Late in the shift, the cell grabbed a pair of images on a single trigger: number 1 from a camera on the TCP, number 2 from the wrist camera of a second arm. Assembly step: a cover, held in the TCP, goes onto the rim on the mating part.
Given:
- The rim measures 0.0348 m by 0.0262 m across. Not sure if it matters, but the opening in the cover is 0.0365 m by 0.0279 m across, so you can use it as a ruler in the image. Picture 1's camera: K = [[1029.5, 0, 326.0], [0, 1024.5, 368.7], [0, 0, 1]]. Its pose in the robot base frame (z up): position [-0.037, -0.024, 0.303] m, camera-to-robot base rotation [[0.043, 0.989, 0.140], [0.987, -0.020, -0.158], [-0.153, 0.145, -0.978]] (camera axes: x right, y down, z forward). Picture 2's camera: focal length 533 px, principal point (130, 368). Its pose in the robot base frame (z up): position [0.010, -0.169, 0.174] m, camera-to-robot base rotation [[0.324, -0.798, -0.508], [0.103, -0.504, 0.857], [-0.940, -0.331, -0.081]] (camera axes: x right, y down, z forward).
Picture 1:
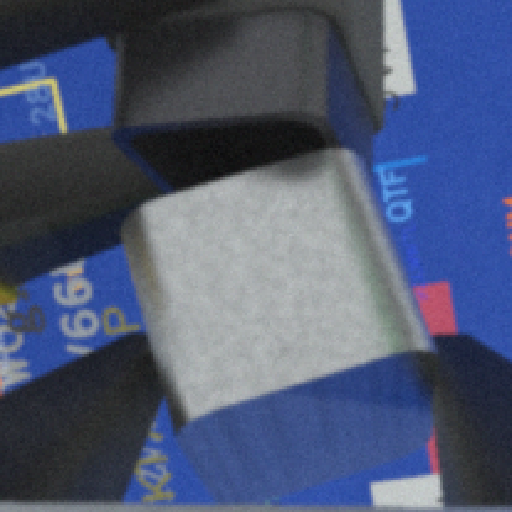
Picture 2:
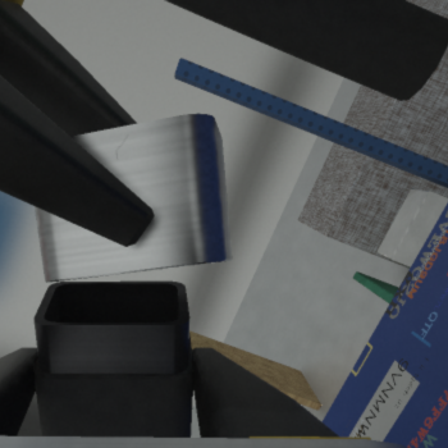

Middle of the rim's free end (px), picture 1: (253, 177)
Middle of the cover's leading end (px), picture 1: (257, 253)
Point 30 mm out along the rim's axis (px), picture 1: (246, 408)
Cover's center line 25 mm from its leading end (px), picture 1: (312, 422)
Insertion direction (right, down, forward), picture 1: [0.01, -0.98, 0.20]
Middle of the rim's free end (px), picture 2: (114, 301)
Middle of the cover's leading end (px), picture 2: (142, 271)
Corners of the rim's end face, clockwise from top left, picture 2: (50, 281), (184, 281), (191, 325), (30, 325)
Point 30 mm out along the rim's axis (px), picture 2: (109, 168)
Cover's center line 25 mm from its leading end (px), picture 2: (129, 156)
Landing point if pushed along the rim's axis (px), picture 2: (142, 303)
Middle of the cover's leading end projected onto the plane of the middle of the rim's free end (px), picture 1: (259, 197)
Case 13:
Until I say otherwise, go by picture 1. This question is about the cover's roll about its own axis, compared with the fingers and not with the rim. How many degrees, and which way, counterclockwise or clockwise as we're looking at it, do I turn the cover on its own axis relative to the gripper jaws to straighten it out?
1.7 degrees clockwise
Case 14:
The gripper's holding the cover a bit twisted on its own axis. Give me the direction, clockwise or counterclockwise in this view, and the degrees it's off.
Counterclockwise, 1.7°
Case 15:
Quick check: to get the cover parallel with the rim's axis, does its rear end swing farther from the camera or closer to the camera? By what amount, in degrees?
Farther, 12.6 degrees
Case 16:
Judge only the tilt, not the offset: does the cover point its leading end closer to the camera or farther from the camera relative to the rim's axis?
Farther
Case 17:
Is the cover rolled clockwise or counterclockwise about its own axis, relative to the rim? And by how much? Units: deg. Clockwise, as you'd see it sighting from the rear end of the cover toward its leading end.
Clockwise, 10.7 degrees
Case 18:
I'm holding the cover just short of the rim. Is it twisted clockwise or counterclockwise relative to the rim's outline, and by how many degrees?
Clockwise, 10.7 degrees.
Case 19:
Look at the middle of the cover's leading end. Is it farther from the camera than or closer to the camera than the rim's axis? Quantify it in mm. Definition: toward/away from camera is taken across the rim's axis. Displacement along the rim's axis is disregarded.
Farther, 7 mm
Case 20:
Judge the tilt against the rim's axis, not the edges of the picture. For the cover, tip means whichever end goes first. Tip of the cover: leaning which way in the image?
Left
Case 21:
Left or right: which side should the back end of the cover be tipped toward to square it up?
Left
